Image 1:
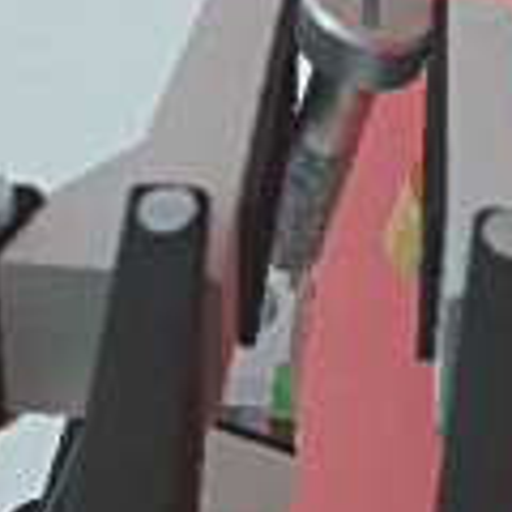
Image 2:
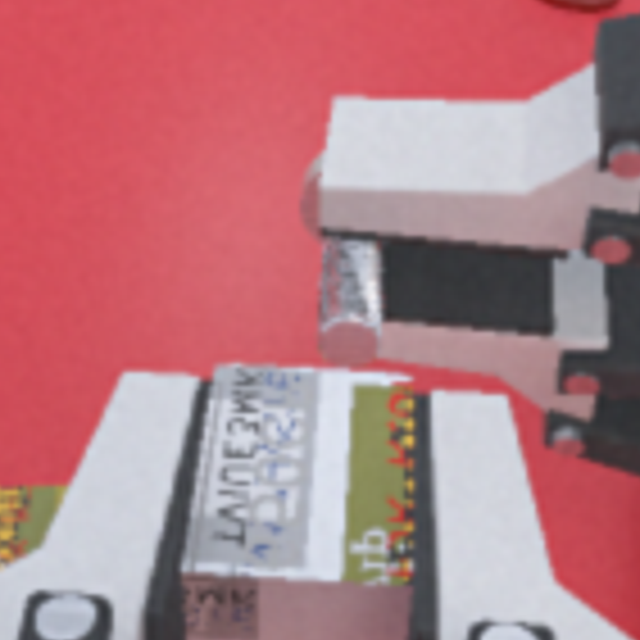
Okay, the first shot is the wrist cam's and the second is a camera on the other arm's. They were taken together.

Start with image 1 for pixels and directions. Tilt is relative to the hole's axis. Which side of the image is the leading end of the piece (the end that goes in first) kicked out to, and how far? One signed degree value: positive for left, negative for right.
10°

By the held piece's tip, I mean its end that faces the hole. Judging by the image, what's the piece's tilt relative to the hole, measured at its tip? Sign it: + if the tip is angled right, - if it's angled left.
-10°

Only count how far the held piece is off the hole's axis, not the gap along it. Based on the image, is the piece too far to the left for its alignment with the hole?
No

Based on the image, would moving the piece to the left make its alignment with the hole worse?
No

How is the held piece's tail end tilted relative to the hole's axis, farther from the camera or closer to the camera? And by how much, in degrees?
1 degree farther

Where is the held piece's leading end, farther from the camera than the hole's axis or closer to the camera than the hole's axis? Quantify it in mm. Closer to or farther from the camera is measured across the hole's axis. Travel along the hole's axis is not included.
5.1 mm closer

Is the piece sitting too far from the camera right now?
No
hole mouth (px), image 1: (239, 303)
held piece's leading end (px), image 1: (286, 249)
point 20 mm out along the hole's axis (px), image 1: (255, 166)
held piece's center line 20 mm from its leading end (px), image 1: (336, 105)
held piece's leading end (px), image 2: (349, 344)
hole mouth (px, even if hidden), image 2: (299, 409)
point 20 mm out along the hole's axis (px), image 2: (312, 271)
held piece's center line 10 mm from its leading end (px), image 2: (351, 291)
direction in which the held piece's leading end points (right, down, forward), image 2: [-0.03, 0.42, -0.91]
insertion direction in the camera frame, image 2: [-0.05, 0.57, -0.82]
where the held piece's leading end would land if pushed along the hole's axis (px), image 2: (343, 440)
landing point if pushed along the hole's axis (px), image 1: (274, 342)

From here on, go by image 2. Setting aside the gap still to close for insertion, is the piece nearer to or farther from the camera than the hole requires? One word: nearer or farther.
farther

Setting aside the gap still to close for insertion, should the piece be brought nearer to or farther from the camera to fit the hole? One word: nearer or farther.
nearer
